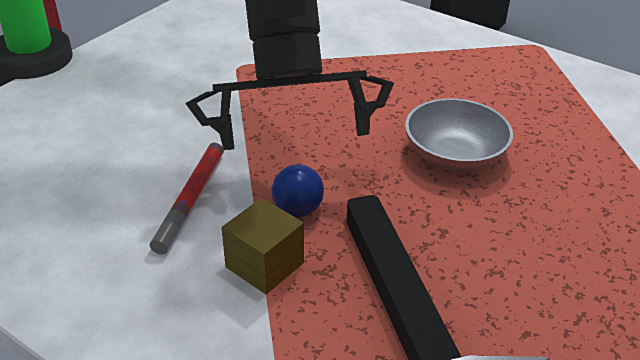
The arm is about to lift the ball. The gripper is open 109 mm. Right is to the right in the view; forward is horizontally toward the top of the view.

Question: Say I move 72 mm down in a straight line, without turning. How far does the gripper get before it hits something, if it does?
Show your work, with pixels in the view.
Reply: Path of the gripper's tip: [297, 142] to [297, 204]
Height above the table: 65 mm to -8 mm
After 62 mm, a finger hits the table at [359, 188].
Answer: About 62 mm
